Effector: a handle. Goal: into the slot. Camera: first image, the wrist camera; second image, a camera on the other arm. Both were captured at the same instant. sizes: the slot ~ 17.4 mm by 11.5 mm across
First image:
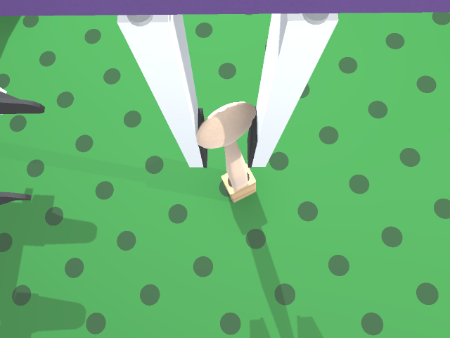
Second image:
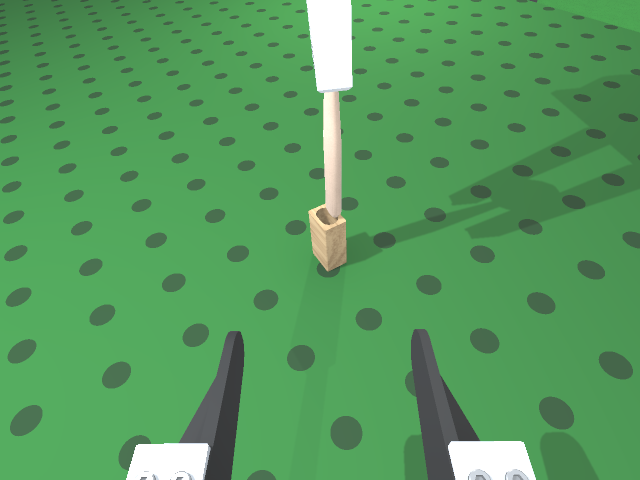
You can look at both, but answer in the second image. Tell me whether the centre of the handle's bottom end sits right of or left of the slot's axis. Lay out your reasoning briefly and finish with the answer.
Bottom at (333, 213), slot at (326, 216)
Gap along the axis ≈ 0.2 mm
Pushed straight in, it lands at (333, 214)
Its miss has a component of 6.8 px right
Scale that way ≈ 1.51 px/mm
Offset = 6.8 / 1.51 = 4.5 mm
Answer: Right

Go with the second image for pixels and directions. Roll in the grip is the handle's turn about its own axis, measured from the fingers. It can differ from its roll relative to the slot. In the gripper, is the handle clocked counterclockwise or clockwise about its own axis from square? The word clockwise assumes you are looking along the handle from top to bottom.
Counterclockwise

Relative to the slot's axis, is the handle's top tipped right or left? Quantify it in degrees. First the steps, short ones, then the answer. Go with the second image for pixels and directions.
Bottom at (333, 213)
50 mm back along its center line: (332, 150)
If it were straight, that would be at (330, 150)
The difference has a component of 1.8 px right
At about 1.75 px/mm, that's 1.8 / 1.75 = 1.0 mm
Its top leans asin(1.0 / 50) = 1° that way, so its bottom points left
Answer: Right, 1 degree
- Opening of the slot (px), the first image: (238, 178)
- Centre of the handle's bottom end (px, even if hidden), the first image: (240, 184)
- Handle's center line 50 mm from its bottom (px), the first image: (237, 170)
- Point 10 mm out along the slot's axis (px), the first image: (237, 176)
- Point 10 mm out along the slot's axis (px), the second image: (326, 204)
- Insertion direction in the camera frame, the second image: [0.06, 0.68, 0.73]
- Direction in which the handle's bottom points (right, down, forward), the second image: [0.04, 0.68, 0.73]
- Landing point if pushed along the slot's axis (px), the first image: (240, 184)

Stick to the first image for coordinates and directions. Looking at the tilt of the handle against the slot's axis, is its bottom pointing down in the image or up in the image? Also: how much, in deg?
Up, 1 degree

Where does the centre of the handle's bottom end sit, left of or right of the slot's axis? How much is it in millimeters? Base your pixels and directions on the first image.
Right, 1.3 mm
